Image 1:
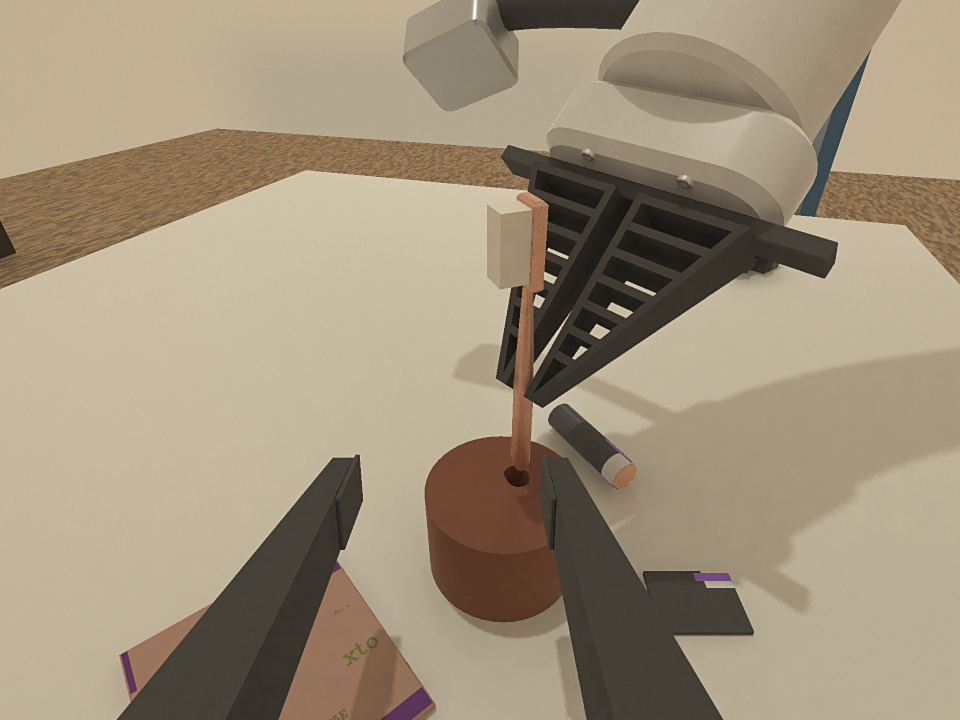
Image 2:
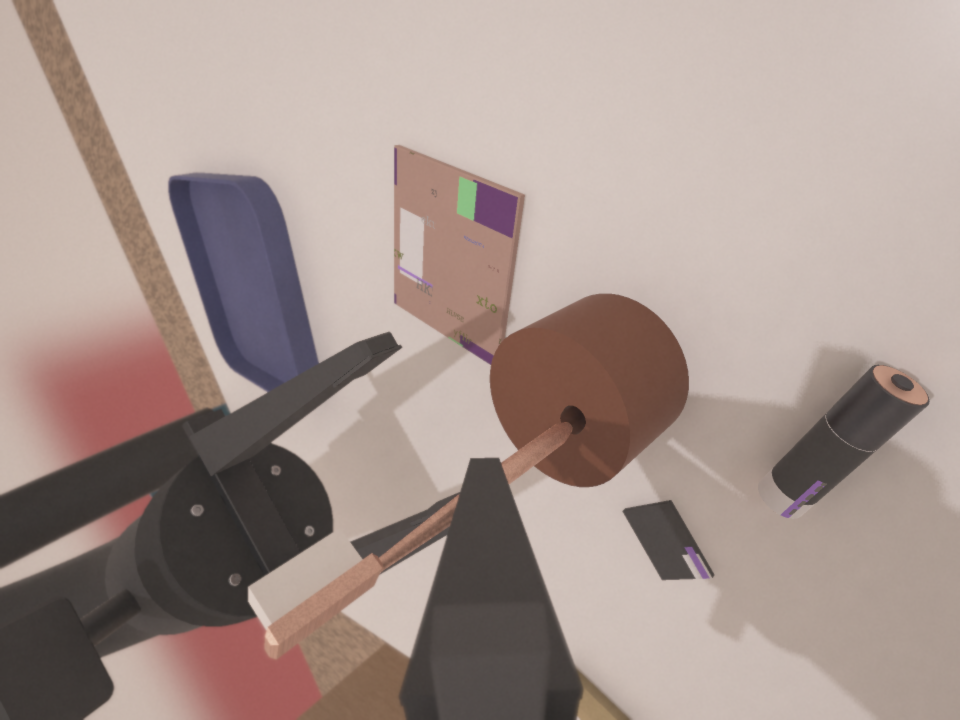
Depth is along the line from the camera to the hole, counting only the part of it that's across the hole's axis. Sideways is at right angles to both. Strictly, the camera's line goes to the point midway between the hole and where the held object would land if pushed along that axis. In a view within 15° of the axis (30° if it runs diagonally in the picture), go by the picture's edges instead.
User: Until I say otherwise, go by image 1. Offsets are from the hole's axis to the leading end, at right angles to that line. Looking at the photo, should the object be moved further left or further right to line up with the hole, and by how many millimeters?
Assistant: Further left, 0.9 mm

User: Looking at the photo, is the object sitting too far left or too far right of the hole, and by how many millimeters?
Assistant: Too far right, 0.9 mm

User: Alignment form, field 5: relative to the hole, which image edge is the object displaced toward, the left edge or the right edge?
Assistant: Right edge

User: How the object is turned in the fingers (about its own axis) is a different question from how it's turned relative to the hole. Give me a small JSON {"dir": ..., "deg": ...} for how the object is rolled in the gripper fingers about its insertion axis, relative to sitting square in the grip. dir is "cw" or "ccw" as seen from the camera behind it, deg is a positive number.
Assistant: {"dir": "cw", "deg": 23}

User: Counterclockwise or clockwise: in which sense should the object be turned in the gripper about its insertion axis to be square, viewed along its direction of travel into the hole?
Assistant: Counterclockwise
